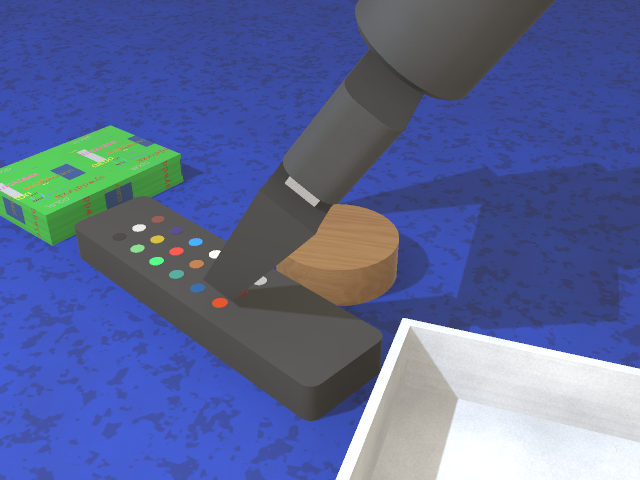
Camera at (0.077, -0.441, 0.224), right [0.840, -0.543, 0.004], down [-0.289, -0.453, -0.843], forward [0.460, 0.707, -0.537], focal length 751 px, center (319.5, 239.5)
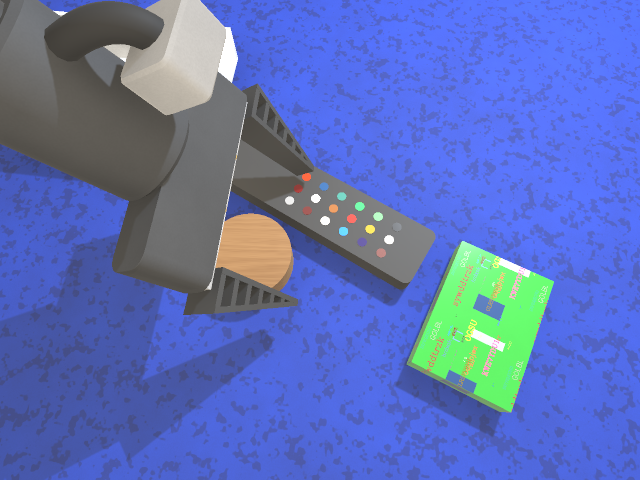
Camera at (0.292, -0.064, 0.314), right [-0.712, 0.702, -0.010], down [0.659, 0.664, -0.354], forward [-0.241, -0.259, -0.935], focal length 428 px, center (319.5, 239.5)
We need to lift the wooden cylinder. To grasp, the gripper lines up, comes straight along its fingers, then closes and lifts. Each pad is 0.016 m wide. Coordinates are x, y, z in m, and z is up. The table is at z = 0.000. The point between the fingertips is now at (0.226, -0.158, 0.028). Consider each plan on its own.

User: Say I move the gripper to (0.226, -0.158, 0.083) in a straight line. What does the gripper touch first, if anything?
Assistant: Nothing

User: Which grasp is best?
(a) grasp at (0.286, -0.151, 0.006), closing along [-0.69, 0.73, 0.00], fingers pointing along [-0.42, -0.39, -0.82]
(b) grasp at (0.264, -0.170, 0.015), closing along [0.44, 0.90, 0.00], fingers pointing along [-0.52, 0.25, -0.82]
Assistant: (b)

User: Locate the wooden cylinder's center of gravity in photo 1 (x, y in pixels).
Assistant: (336, 252)
